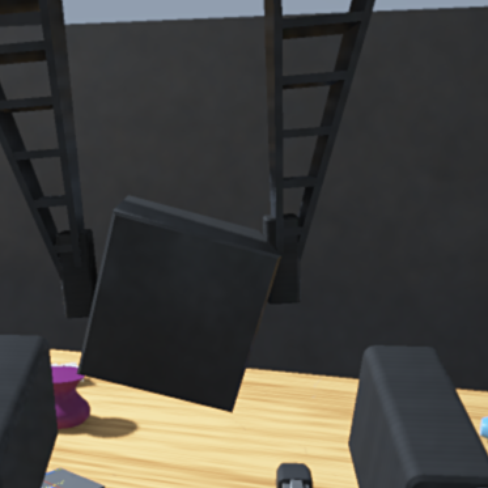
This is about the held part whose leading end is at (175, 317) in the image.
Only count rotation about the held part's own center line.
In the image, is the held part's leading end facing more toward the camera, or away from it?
toward

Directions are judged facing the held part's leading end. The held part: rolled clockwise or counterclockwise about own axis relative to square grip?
clockwise

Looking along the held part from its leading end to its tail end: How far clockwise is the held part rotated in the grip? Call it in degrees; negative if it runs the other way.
19

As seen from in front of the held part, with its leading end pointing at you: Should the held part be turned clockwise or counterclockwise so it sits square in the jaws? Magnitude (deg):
19° counterclockwise
